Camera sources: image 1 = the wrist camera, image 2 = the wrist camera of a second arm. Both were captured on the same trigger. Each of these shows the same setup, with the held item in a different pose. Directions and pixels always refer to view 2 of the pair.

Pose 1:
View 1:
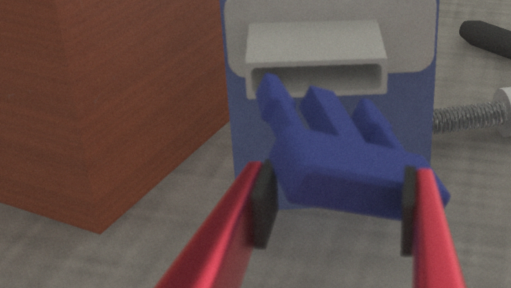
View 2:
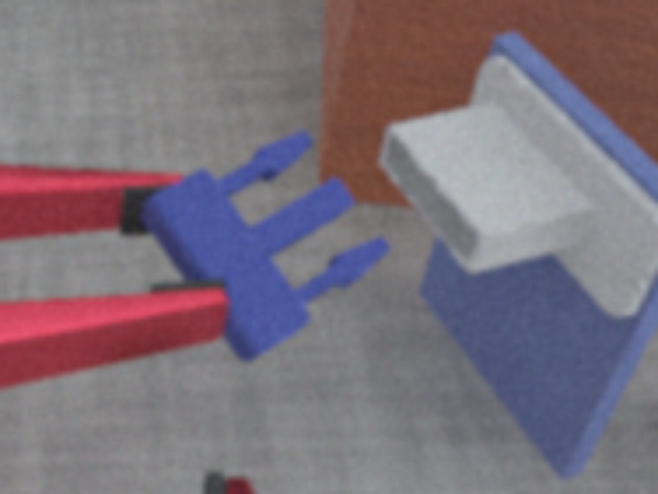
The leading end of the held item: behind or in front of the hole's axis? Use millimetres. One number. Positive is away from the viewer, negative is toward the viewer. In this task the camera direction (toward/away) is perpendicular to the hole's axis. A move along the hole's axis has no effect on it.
-3.5
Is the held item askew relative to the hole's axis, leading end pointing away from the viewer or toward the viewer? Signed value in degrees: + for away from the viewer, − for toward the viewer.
8
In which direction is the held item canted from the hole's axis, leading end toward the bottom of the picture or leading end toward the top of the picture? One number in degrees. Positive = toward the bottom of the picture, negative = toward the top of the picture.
-15

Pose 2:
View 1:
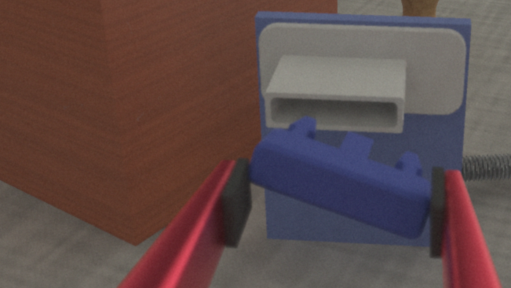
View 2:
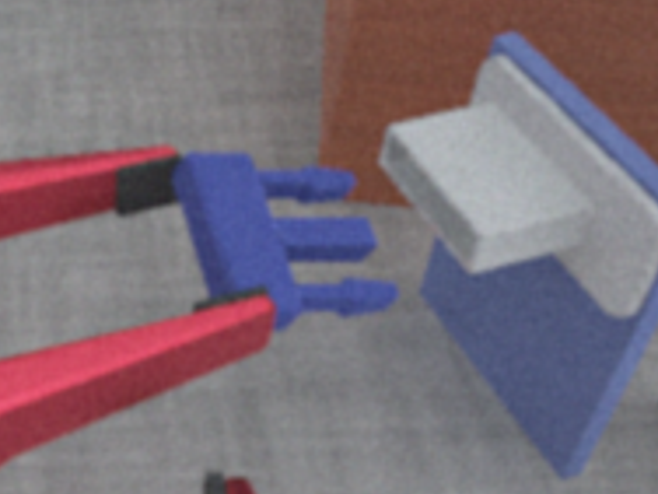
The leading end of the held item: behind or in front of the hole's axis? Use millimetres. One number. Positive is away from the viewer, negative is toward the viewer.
-5.9
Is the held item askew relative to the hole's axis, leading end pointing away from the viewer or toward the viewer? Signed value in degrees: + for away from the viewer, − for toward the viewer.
11
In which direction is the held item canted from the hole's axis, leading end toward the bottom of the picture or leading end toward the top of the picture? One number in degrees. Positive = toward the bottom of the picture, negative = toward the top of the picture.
12

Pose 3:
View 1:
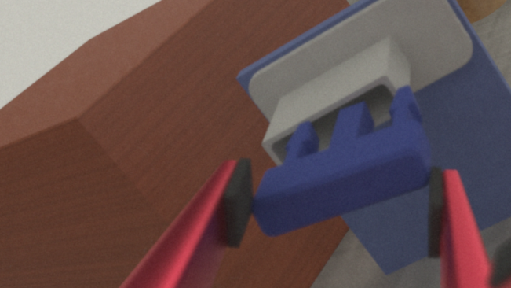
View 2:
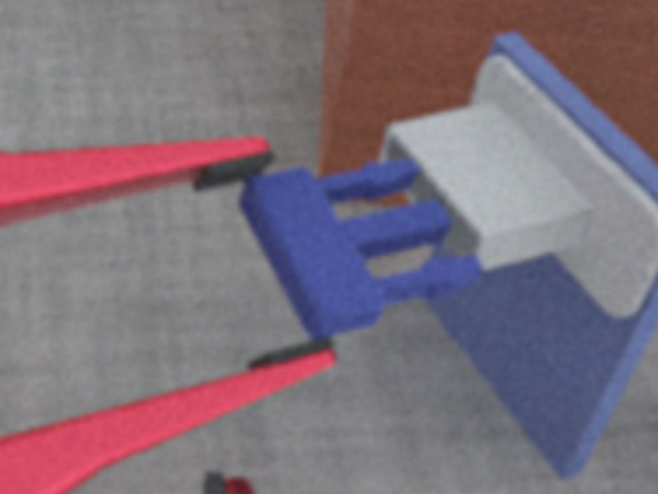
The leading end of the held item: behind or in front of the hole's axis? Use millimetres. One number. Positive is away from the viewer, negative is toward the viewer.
-4.7
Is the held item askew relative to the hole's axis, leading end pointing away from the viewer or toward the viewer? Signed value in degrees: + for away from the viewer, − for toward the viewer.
2
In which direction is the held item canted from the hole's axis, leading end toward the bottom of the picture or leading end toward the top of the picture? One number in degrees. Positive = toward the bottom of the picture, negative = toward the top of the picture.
1

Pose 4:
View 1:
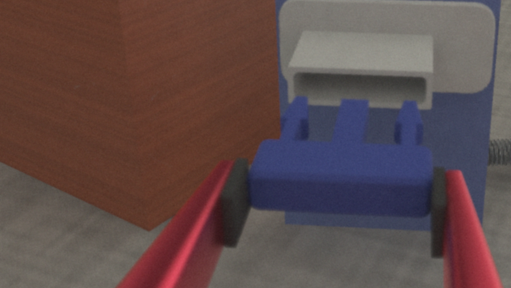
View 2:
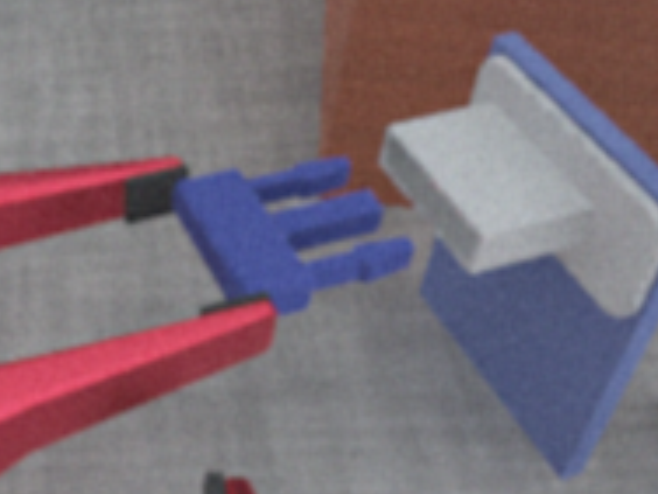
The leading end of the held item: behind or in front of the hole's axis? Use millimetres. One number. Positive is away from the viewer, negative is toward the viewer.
0.0
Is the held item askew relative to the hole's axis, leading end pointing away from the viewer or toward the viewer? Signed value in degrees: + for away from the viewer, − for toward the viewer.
0
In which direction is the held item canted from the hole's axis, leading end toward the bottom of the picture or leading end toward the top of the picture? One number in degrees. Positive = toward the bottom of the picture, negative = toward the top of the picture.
0

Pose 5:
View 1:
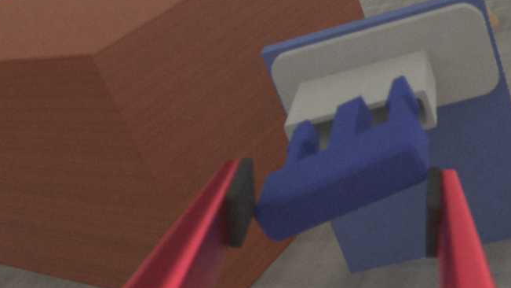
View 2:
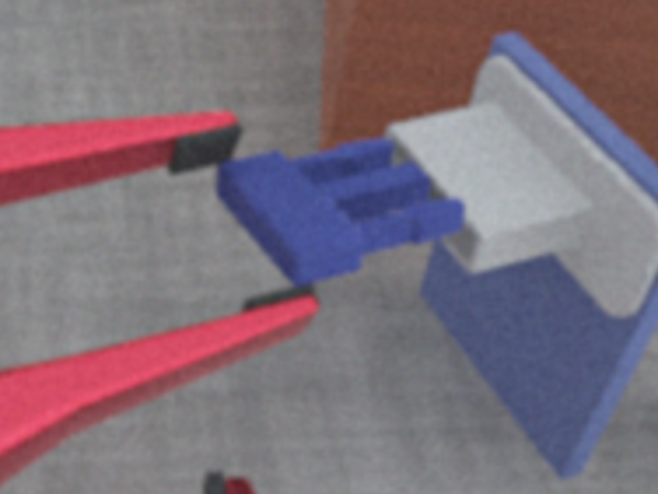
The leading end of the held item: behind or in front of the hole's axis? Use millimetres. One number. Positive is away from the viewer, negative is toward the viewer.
-5.6
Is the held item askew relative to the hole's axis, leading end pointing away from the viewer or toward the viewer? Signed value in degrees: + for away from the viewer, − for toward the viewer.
0
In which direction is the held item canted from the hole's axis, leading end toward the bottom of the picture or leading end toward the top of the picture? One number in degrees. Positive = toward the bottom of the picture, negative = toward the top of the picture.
0

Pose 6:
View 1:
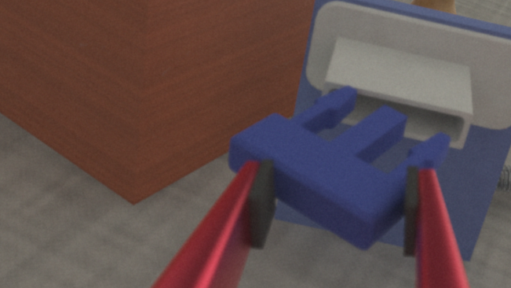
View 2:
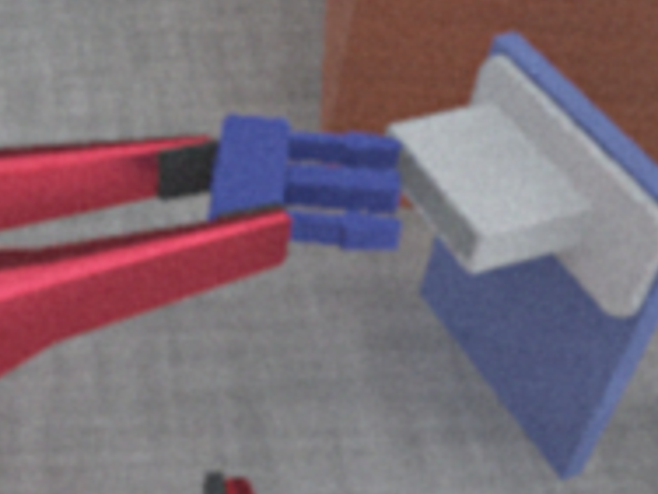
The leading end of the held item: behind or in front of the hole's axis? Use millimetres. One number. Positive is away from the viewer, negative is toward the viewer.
-2.1
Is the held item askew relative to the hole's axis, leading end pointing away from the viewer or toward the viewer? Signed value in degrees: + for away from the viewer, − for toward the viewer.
-23
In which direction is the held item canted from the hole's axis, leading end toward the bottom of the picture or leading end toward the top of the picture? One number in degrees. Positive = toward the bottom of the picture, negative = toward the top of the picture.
19
